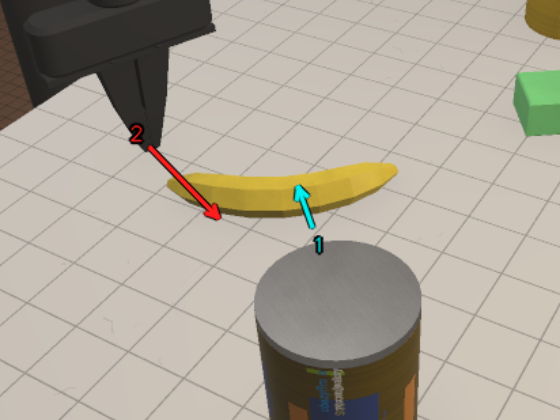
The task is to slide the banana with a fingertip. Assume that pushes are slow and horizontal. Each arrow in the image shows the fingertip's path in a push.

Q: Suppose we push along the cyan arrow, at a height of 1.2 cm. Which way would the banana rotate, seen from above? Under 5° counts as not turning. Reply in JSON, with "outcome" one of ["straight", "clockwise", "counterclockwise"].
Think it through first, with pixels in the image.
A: The push goes from [312, 226] to [298, 187].
In the image, it goes mostly up.
The center of mass is at [282, 191].
The push's line passes right of the center of mass.
Pushing up, right of the center of mass, turns it counterclockwise.
Answer: {"outcome": "counterclockwise"}
